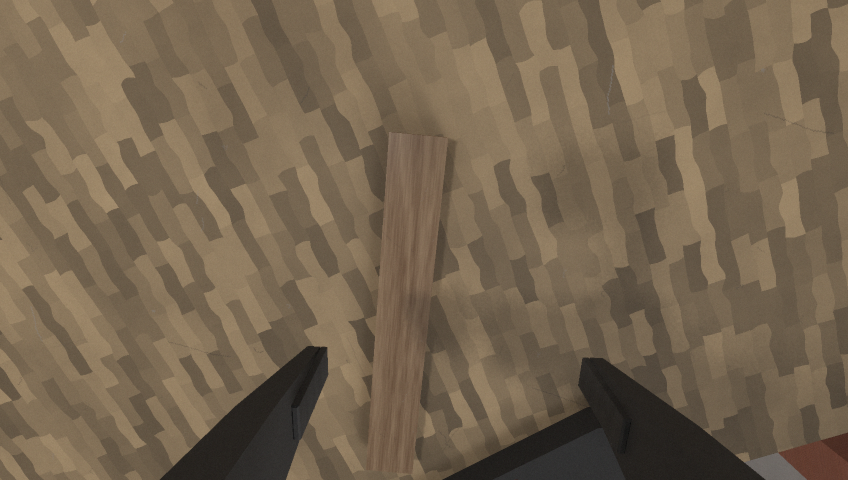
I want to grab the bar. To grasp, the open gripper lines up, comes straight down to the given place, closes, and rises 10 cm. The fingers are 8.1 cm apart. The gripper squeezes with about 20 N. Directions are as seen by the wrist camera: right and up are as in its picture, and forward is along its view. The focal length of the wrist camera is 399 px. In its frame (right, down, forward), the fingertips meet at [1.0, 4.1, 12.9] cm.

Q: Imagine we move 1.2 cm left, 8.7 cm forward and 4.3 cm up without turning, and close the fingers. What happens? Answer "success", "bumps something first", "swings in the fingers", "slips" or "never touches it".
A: success

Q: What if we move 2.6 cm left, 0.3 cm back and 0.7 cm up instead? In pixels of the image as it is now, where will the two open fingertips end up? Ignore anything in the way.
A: [243, 340] and [500, 351]
